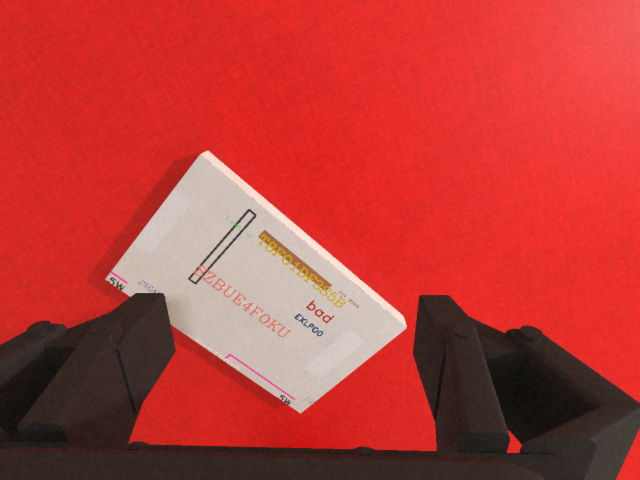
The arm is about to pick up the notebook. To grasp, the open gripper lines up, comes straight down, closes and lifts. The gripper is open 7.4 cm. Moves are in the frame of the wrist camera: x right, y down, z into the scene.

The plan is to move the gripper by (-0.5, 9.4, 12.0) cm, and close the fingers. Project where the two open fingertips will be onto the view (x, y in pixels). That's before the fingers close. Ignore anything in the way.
(240, 425) and (356, 427)

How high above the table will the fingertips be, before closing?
0.5 cm

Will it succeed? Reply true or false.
false

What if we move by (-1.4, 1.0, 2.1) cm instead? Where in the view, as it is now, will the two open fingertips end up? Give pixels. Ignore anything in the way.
(155, 337) and (359, 339)

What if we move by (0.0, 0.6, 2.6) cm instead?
(199, 323) and (396, 325)

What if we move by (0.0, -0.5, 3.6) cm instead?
(207, 290) and (391, 291)

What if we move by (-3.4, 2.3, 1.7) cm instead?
(93, 377) and (303, 381)

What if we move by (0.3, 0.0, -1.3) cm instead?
(162, 334) and (441, 337)

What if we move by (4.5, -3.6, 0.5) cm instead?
(317, 207) and (555, 207)

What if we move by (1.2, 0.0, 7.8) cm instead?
(256, 288) and (398, 289)

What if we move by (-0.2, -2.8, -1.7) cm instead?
(135, 231) and (427, 232)
